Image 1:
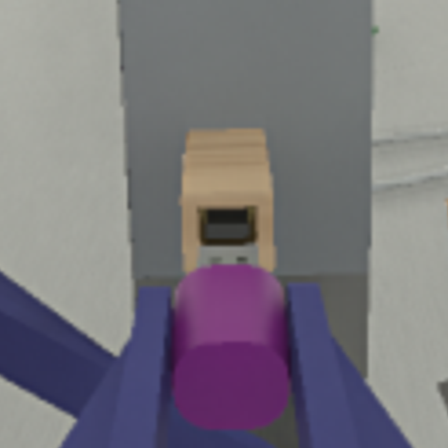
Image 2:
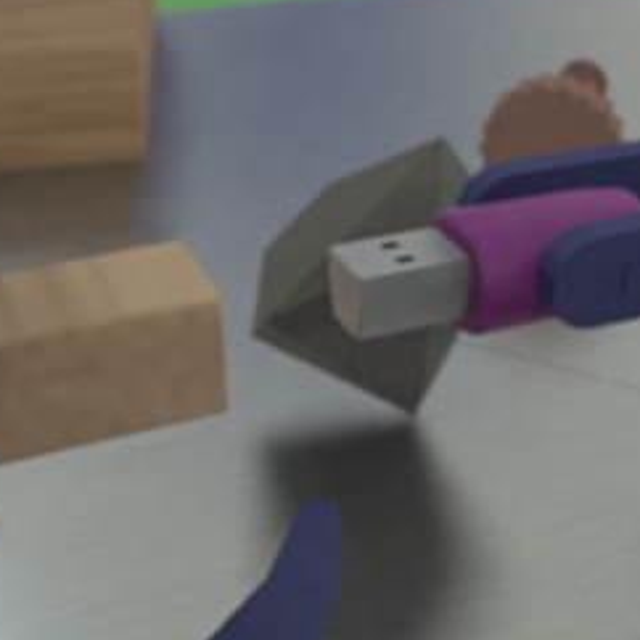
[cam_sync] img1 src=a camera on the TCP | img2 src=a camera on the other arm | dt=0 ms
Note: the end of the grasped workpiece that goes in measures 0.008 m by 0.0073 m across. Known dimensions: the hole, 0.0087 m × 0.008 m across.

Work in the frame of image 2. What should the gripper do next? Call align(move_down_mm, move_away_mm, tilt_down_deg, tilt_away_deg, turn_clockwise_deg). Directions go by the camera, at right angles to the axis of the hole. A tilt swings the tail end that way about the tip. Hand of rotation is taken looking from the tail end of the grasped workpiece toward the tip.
align(0.0, 0.0, 0, 0, 0)

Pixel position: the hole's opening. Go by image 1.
(227, 233)

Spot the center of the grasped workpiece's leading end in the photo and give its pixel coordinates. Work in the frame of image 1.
(228, 270)

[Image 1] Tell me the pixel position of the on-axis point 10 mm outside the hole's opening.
(228, 257)

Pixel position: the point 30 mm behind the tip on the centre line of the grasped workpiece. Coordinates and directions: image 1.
(230, 370)

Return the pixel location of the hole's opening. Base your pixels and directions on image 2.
(202, 324)

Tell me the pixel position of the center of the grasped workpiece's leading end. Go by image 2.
(344, 295)

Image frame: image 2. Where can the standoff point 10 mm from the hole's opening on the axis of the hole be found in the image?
(300, 304)

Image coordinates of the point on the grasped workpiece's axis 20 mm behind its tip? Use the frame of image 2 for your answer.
(520, 261)

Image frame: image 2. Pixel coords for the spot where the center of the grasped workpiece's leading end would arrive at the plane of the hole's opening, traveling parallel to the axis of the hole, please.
(202, 325)

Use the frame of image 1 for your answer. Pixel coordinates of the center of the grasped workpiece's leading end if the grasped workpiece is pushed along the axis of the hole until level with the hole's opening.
(227, 233)

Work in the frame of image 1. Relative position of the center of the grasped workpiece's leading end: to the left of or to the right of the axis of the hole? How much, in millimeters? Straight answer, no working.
0 mm
